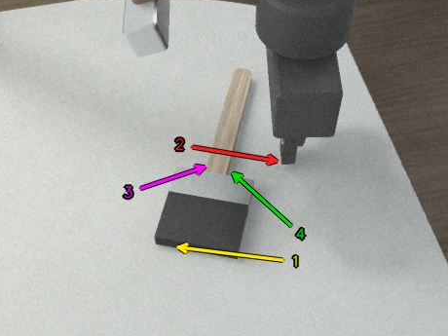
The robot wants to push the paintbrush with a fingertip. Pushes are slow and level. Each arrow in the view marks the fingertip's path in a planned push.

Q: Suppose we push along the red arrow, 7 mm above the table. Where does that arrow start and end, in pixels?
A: From (192, 147) to (276, 160)

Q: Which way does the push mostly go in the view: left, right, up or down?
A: right

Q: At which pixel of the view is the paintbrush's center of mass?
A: (214, 178)

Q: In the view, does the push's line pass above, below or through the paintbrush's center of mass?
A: Above it

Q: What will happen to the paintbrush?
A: It slides, and turns clockwise by about 40° (seen from above).
